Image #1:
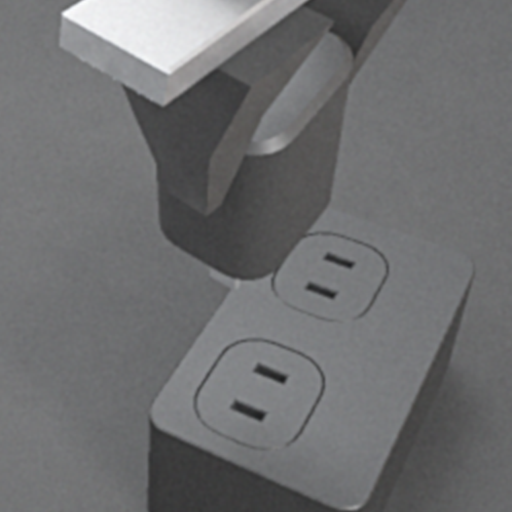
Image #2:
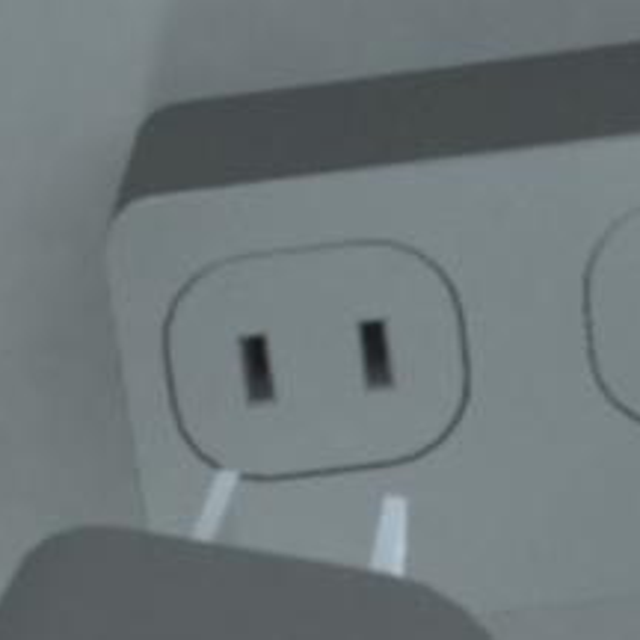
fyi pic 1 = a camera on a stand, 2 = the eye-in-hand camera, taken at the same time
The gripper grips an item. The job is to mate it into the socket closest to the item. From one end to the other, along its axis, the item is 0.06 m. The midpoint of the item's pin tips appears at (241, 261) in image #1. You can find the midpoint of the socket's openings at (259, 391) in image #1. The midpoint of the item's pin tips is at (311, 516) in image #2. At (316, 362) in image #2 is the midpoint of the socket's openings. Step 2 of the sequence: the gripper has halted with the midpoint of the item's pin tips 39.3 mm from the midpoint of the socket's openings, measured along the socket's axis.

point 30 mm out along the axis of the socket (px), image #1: (271, 300)
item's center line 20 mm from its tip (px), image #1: (245, 206)
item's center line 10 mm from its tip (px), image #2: (283, 610)
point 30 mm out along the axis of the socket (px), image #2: (331, 527)
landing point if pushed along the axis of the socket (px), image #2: (297, 300)
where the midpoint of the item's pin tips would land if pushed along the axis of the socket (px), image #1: (229, 383)
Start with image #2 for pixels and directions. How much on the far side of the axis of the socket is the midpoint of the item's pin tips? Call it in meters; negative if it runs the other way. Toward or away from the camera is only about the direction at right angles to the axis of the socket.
-0.0070
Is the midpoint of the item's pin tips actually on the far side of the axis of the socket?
no
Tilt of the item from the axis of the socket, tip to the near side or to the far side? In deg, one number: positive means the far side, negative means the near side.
-4.8
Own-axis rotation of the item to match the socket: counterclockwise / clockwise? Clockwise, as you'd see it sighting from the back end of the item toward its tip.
counterclockwise
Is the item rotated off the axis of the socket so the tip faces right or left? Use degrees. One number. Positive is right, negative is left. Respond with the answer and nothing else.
+13.6
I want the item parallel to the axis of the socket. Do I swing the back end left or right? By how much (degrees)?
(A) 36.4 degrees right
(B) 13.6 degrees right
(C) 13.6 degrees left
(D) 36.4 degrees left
B
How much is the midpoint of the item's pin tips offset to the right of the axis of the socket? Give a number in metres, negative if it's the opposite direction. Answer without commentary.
-0.0015
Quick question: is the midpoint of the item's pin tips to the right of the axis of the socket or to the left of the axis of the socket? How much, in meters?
left, 0.0015 m
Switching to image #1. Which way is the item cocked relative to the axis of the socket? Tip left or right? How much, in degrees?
right, 0.9 degrees
